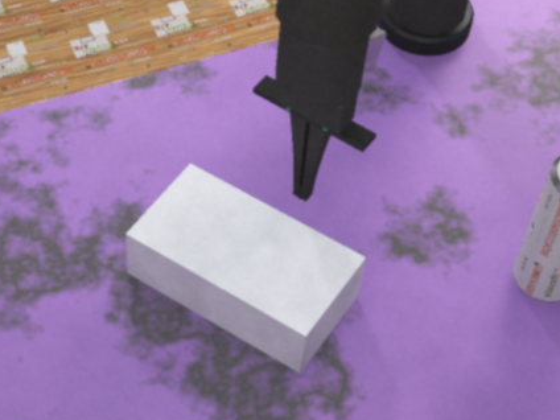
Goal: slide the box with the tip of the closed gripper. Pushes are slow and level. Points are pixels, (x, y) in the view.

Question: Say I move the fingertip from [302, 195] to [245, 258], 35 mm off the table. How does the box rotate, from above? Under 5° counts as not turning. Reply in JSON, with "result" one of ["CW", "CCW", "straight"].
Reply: {"result": "straight"}
